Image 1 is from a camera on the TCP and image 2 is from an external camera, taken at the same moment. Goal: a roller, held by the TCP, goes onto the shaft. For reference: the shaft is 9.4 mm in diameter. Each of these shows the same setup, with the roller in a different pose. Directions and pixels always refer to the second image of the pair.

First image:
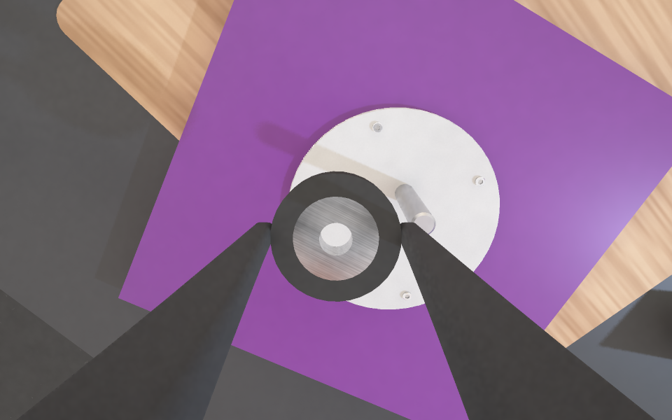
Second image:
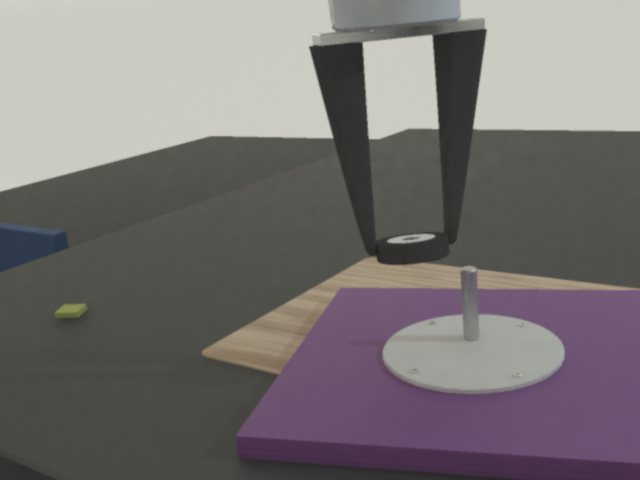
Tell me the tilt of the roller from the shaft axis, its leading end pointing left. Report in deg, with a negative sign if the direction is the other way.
-3
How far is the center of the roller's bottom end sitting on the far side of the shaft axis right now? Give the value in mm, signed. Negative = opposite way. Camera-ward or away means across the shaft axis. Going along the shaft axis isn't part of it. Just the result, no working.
-9
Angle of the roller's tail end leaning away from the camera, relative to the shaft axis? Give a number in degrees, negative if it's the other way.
8
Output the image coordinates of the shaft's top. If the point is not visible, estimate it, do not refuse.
(468, 268)

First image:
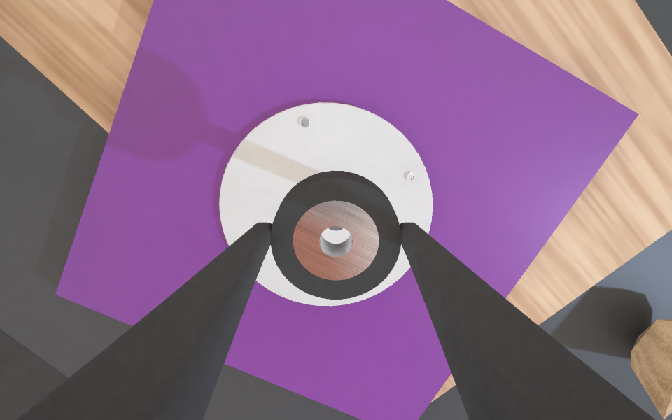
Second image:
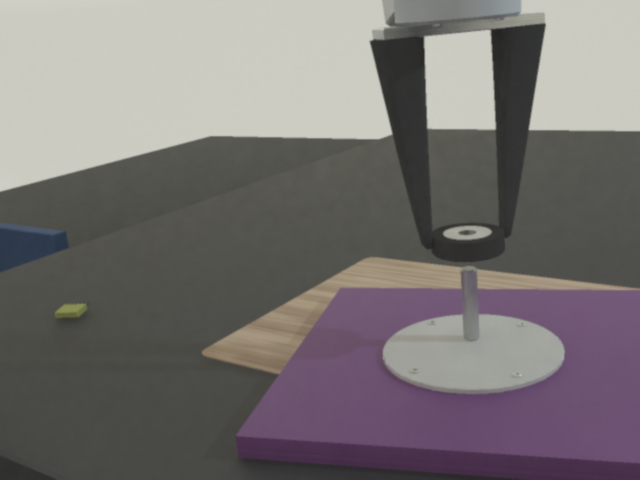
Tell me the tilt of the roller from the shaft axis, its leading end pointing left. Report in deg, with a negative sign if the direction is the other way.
0
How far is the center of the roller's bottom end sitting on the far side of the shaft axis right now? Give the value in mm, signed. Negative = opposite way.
0
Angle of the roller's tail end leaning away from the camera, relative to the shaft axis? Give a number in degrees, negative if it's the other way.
0
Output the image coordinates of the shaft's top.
(468, 268)

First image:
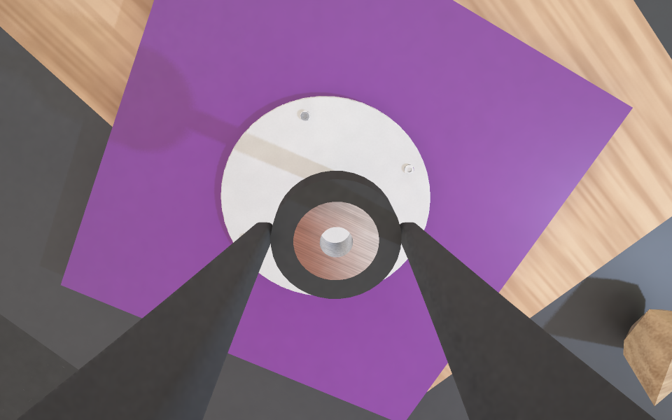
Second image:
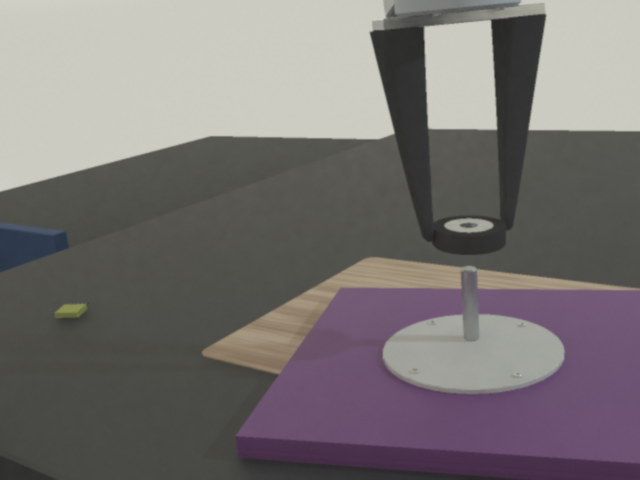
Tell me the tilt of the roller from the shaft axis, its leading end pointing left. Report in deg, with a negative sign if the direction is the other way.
2
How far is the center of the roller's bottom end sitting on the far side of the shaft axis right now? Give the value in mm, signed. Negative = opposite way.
-1
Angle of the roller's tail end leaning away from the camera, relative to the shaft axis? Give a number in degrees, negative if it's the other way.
-1
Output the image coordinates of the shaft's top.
(468, 268)

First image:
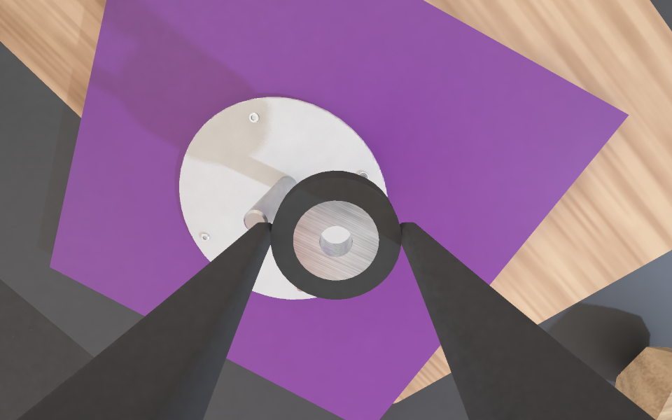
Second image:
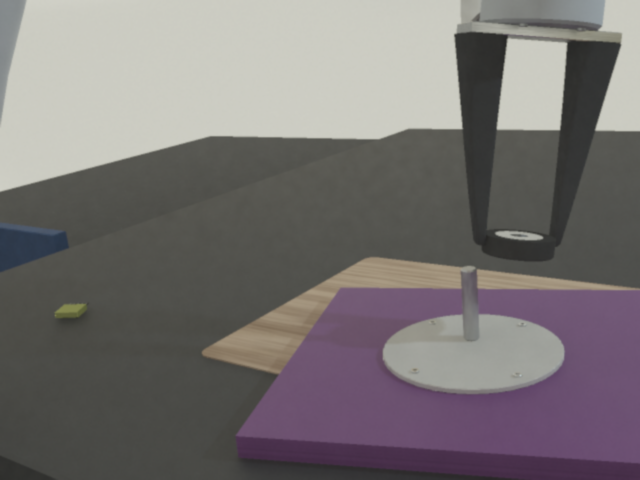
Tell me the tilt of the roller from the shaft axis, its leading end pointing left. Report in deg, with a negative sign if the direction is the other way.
7
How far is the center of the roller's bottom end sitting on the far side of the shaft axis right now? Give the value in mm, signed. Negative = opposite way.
13
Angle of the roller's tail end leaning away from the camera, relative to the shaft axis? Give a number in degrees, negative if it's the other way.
7
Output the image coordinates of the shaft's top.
(468, 268)

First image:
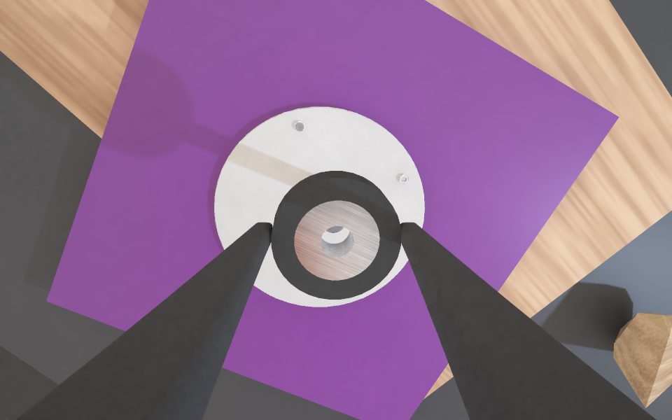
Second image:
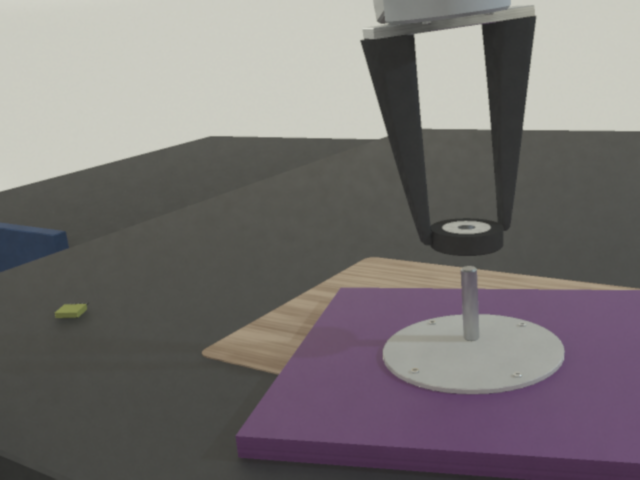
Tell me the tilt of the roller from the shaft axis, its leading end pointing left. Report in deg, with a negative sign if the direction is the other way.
2
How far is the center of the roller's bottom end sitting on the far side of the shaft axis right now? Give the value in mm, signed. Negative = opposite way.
2
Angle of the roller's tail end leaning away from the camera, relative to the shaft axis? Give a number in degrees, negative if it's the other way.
1
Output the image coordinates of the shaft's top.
(468, 268)
